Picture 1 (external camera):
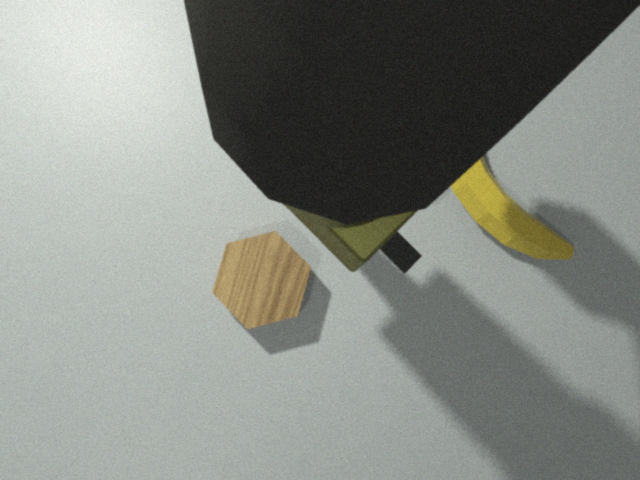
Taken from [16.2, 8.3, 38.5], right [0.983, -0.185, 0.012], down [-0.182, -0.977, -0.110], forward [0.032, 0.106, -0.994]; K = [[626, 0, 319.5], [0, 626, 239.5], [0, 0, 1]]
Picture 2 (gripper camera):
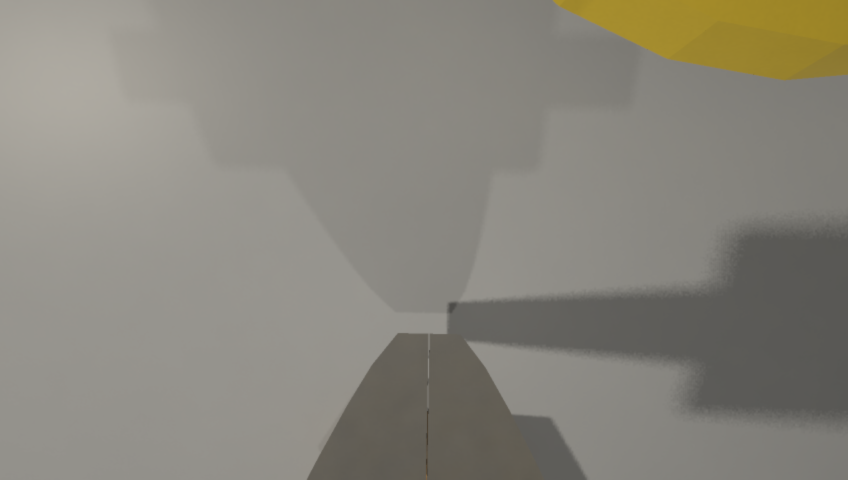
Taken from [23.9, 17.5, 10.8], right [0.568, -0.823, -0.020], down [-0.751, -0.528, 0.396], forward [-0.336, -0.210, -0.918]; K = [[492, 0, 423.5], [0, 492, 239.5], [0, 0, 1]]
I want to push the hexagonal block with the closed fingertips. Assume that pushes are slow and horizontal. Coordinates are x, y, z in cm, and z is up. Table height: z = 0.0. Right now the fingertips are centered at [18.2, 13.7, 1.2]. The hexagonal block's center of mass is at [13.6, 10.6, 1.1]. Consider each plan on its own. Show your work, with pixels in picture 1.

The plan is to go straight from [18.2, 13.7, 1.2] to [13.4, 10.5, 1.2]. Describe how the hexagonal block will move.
Center of mass: [263, 280]
Path: [328, 215] to [260, 282]
The line of the push goes through the center of mass.
That leaves almost no lever to turn it.
Answer: It slides along with almost no turn.

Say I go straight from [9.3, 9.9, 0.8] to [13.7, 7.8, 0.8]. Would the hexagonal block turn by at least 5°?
Center of mass: [263, 280]
Path: [194, 303] to [274, 325]
Looking along the push, its line passes 2.4 cm right of the center of mass.
Pushing on the right turns it counterclockwise.
Answer: Yes.

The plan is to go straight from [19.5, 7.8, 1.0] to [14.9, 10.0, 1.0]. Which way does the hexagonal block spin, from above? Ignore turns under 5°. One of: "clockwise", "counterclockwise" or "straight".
Center of mass: [263, 280]
Path: [369, 307] to [287, 285]
Looking along the push, its line passes 0.1 cm right of the center of mass.
That leaves almost no lever to turn it.
Answer: straight

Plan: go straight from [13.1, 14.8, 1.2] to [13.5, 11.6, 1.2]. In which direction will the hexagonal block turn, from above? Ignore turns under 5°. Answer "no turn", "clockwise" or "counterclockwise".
Center of mass: [263, 280]
Path: [242, 211] to [257, 263]
The line of the push goes through the center of mass.
That leaves almost no lever to turn it.
Answer: no turn

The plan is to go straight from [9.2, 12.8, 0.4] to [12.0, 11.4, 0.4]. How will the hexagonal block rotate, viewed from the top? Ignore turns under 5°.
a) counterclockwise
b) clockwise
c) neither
Center of mass: [263, 280]
Path: [185, 257] to [236, 271]
Looking along the push, its line passes 0.1 cm left of the center of mass.
That leaves almost no lever to turn it.
Answer: c

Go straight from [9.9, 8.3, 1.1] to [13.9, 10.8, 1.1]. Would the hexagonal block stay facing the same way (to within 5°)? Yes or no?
Center of mass: [263, 280]
Path: [208, 329] to [268, 275]
The line of the push goes through the center of mass.
That leaves almost no lever to turn it.
Answer: Yes
